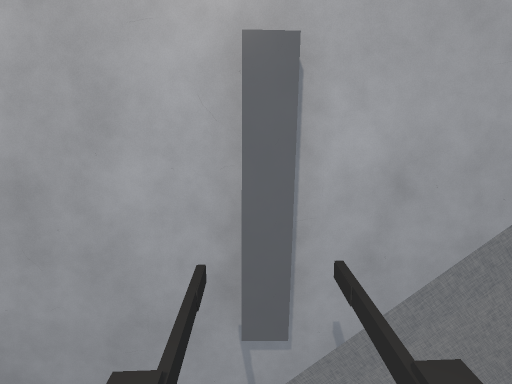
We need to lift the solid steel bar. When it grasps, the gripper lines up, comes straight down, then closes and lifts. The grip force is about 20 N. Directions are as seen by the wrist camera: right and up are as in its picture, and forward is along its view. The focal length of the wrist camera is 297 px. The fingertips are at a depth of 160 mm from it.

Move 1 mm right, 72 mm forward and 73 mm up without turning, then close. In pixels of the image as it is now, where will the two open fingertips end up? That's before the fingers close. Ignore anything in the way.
(223, 154) and (311, 152)

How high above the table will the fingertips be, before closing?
15 mm

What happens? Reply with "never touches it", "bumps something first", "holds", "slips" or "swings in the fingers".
swings in the fingers

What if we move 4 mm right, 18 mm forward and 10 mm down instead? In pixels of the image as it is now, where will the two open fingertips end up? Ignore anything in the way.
(217, 280) and (331, 277)

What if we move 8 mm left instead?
(191, 272) and (318, 269)

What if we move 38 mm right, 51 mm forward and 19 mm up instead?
(272, 226) and (369, 223)

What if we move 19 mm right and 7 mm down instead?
(242, 286) and (369, 282)

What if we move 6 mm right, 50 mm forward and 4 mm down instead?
(226, 259) and (324, 256)

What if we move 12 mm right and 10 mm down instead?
(229, 290) and (356, 286)

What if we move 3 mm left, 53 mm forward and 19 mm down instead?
(214, 279) and (310, 276)

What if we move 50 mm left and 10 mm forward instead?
(122, 268) and (243, 264)
